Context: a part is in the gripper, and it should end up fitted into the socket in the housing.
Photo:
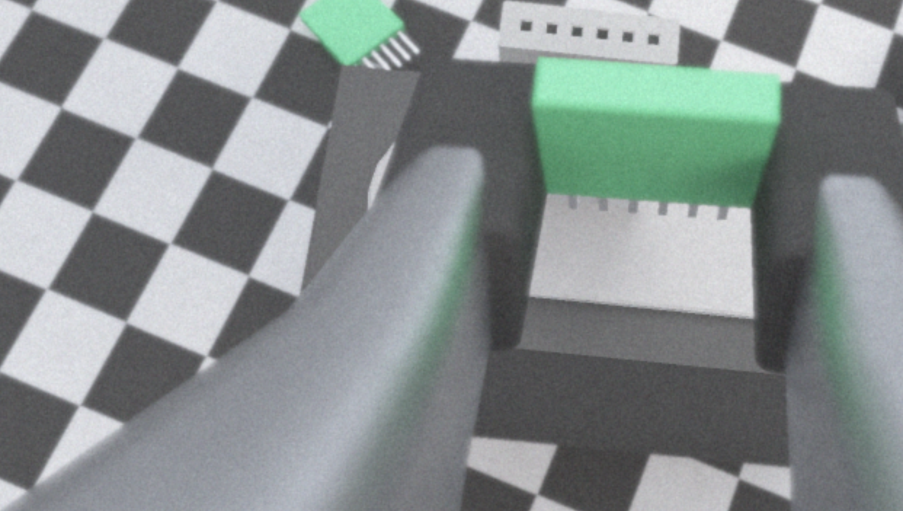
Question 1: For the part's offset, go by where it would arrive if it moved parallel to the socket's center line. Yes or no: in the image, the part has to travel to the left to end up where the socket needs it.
Yes
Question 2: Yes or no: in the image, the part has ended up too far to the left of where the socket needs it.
No
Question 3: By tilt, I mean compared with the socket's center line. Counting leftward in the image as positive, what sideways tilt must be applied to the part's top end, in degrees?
-4°
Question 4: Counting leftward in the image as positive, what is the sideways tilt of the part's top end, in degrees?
4°
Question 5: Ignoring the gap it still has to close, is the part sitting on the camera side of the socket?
Yes
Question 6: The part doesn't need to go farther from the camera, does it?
Yes, it does.
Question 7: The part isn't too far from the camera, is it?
No, it isn't.
